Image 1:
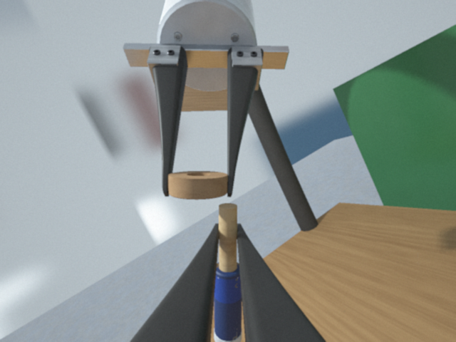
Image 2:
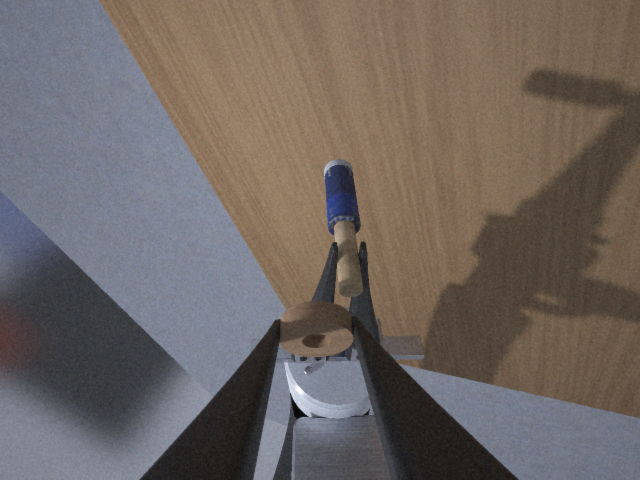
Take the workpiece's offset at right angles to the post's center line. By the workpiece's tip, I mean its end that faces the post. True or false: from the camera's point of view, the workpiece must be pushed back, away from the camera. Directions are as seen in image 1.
True

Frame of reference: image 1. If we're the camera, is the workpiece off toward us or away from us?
toward us

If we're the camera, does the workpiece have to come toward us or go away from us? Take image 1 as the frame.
away from us

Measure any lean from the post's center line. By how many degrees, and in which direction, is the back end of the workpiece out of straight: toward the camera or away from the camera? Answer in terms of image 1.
2.4°, away from the camera

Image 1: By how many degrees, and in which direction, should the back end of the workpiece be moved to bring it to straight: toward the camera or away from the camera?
2.4°, toward the camera

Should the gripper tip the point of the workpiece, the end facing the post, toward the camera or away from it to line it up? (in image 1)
Away from it

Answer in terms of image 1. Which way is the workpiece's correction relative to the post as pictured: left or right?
Right
